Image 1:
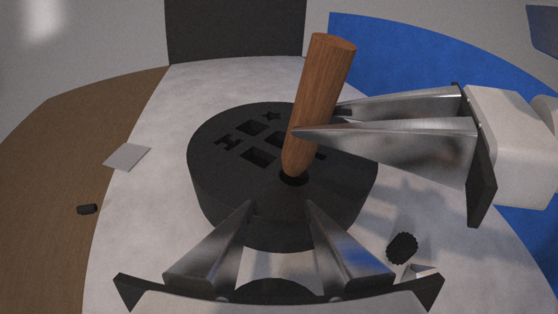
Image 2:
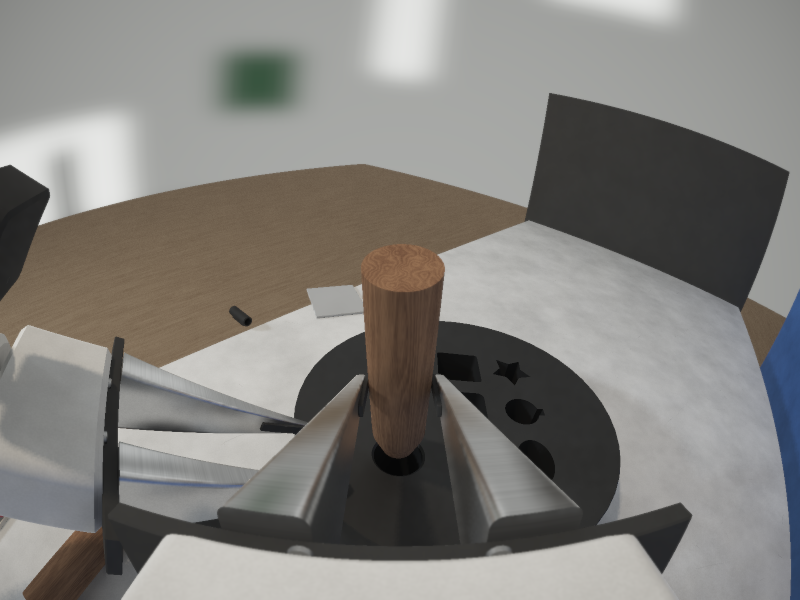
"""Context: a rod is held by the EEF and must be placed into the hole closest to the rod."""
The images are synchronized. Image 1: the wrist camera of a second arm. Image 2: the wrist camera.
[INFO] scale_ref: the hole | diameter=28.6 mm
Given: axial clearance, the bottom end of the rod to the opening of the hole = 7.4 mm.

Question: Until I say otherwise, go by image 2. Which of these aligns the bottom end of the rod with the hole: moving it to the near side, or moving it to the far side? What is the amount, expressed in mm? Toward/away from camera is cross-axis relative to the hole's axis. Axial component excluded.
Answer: Near side, 2.3 mm
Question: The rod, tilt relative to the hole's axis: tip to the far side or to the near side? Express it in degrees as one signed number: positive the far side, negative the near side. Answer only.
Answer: 12
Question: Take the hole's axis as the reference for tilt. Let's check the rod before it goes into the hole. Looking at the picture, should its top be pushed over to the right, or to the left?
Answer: Right
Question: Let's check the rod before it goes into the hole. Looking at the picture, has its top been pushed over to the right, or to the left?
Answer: Left
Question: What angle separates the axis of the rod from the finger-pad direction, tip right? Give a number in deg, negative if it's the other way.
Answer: -1
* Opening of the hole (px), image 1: (294, 174)
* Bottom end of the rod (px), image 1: (292, 168)
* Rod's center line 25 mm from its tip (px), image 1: (298, 150)
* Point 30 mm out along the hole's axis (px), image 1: (297, 149)
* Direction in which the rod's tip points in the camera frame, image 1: [-0.17, 0.66, 0.74]
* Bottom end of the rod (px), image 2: (398, 443)
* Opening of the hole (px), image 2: (398, 454)
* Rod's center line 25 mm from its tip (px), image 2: (398, 421)
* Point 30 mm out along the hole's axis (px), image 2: (404, 420)
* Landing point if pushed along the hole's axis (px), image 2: (396, 451)
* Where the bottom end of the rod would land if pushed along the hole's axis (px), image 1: (291, 174)
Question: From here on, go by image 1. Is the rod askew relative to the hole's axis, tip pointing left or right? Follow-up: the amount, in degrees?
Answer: Left, 8 degrees
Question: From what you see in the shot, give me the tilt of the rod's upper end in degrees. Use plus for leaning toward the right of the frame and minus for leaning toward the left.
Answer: 8°
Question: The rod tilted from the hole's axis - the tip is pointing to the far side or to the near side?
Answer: Far side
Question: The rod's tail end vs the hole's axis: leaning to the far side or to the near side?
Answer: Near side
